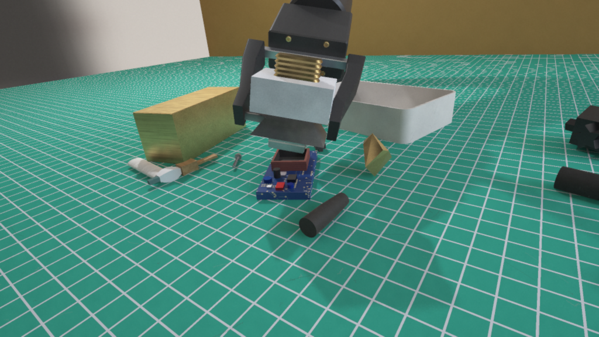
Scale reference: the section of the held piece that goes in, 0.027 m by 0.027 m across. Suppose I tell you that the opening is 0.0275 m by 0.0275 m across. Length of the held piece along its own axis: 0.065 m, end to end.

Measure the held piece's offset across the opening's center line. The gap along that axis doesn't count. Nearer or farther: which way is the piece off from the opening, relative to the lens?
Nearer
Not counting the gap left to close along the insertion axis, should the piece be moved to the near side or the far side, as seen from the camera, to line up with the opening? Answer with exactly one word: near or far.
far
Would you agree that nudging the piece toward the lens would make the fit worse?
Yes
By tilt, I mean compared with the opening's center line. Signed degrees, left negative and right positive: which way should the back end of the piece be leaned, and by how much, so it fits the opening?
-11°
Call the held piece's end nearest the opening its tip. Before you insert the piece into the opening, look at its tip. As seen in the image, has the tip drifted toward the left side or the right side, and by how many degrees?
The left side, 11 degrees
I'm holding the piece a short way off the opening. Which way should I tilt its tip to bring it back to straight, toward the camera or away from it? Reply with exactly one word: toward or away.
toward
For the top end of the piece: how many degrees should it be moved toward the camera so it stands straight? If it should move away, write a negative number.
-3°
